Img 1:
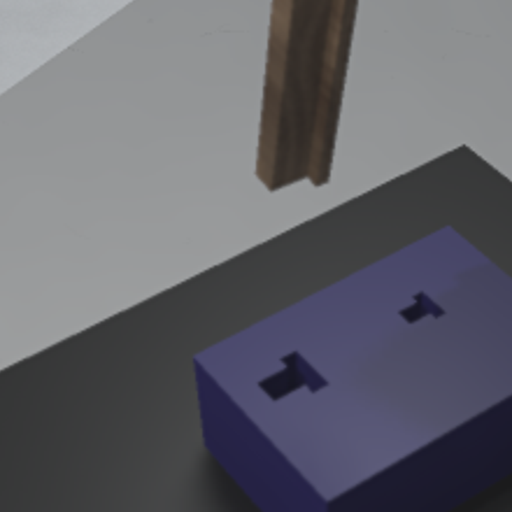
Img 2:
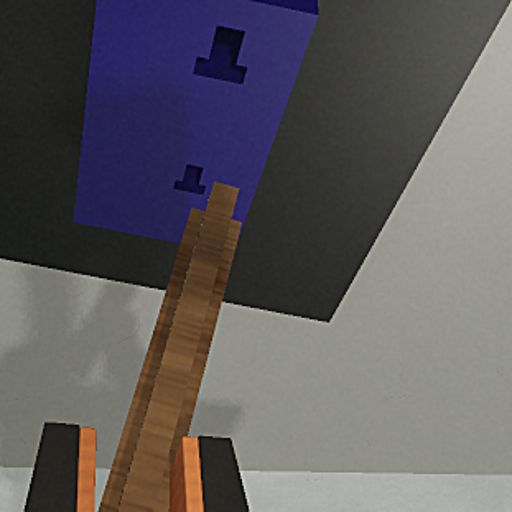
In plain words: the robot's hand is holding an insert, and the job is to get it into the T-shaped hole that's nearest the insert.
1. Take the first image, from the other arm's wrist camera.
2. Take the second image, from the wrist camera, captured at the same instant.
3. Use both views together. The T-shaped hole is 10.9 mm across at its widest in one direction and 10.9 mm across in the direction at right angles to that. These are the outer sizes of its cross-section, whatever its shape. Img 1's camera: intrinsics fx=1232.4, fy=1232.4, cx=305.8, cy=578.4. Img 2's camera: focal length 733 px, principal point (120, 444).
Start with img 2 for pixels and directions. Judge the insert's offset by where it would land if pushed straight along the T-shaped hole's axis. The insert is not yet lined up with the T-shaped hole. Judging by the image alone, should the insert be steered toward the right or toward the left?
Toward the left
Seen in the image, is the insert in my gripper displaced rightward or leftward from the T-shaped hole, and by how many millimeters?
Rightward, 1.9 mm
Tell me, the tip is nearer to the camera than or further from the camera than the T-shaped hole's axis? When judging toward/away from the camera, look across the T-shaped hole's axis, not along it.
further
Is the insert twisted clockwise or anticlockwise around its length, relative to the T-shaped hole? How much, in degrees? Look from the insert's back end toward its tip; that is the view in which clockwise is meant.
0.5° clockwise
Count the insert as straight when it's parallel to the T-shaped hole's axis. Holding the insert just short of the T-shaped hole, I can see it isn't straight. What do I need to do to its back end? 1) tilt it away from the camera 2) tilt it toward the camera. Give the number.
2
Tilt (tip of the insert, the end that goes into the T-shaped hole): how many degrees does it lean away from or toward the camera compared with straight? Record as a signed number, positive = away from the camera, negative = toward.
-2.5°
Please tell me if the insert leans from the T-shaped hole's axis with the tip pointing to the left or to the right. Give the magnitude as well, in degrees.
7.5° right
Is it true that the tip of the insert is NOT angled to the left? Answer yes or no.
yes
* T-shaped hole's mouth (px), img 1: (289, 379)
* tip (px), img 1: (287, 175)
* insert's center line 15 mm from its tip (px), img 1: (297, 97)
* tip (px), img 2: (220, 203)
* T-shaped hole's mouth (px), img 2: (224, 54)
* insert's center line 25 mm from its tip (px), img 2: (191, 307)
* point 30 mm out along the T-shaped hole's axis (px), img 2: (215, 142)
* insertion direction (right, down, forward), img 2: [0.13, -0.83, 0.54]
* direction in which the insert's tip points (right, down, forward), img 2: [0.26, -0.84, 0.48]
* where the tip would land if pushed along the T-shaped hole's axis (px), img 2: (231, 68)
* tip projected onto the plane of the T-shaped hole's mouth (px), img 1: (293, 366)
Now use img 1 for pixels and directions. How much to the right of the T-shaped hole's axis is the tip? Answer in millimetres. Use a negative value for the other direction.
+0.9
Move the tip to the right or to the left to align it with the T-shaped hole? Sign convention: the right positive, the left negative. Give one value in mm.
-0.9
